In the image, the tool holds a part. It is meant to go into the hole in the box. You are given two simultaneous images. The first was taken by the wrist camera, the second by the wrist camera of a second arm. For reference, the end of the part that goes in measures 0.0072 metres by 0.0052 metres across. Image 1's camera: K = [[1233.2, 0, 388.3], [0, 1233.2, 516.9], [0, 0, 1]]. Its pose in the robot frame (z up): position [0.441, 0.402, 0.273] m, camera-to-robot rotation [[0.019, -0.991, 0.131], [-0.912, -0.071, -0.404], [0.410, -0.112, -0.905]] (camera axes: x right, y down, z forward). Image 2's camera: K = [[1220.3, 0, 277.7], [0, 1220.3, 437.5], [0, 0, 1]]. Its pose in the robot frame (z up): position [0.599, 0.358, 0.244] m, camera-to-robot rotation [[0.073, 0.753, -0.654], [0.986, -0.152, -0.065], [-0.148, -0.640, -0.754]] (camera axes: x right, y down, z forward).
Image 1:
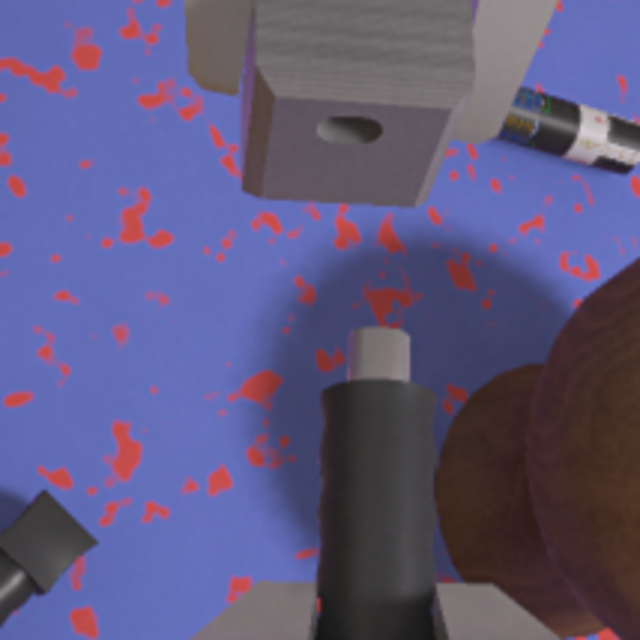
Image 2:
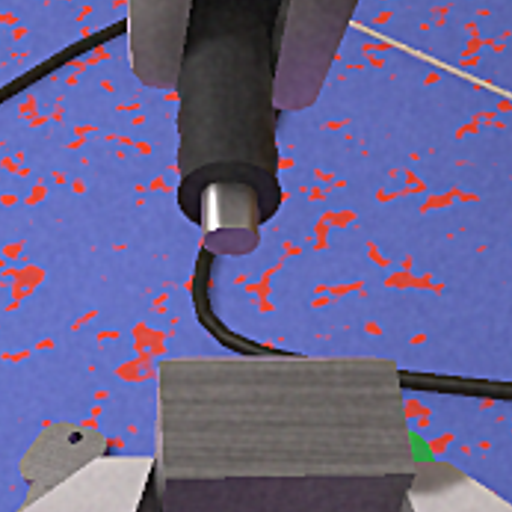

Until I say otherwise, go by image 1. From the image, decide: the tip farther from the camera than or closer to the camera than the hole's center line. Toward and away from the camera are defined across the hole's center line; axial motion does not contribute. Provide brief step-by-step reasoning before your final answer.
Image 1: tip at [379, 336], hole at [350, 130]
Image 2: tip at [231, 241], hole at [276, 389]
Let g be the gap along the axis, d the offset away from image 1's camera, and s the offset to the right in image 1
s ≈ 2.7 mm
In image 1 it looks 22.8 mm out along the axis: 0.85 g + 0.52 d - 0.01 s = 22.8
In image 2 it looks 18.9 mm out along the axis: 0.81 g - 0.55 d + 0.2 s = 18.9
Solving: g = 24.9 mm, d = 3.2 mm
Final answer: Farther
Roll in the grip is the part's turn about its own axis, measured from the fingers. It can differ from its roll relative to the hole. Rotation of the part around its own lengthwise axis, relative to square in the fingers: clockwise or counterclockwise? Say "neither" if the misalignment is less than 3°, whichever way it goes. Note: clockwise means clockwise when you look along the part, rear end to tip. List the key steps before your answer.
Across its tip, its midline runs from [348, 333] to [409, 338]
Square in the fingers, that would run from [348, 335] to [409, 336]
So it's rolled about 8° clockwise
Final answer: Clockwise
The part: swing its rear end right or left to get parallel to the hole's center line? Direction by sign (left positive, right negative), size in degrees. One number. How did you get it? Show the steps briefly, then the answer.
Tip at [379, 336]
30 mm back along its center line: [376, 589]
If it were straight, that would be at [387, 590]
The difference has a component of 11.3 px left
At about 9.08 px/mm, that's 11.3 / 9.08 = 1.2 mm
Its rear end leans asin(1.2 / 30) = 2° that way, so its tip points right
Final answer: -2
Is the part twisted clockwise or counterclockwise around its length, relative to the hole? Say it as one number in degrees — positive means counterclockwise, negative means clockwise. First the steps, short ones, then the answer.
Across its tip, its midline runs from [348, 333] to [409, 338]
Matched to the hole, that would run from [348, 333] to [409, 338]
So it's rolled about 0°
Final answer: 0
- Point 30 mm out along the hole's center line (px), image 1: [356, 368]
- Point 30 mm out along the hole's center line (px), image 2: [255, 196]
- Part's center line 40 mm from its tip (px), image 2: [223, 35]
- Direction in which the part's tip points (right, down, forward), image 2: [0.05, 0.83, -0.56]
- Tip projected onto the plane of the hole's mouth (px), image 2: [246, 403]
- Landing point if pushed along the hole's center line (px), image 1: [372, 144]
